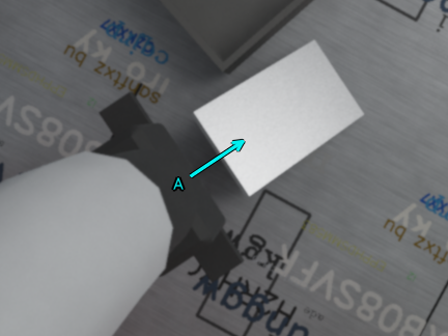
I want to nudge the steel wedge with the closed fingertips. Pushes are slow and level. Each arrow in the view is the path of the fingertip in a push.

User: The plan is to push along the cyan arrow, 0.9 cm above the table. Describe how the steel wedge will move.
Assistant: It slides along with almost no turn.

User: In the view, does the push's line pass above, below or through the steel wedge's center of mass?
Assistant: Through it

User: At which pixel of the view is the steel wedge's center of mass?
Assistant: [266, 125]

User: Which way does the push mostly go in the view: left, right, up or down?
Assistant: right

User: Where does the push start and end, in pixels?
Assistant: From [191, 175] to [242, 141]
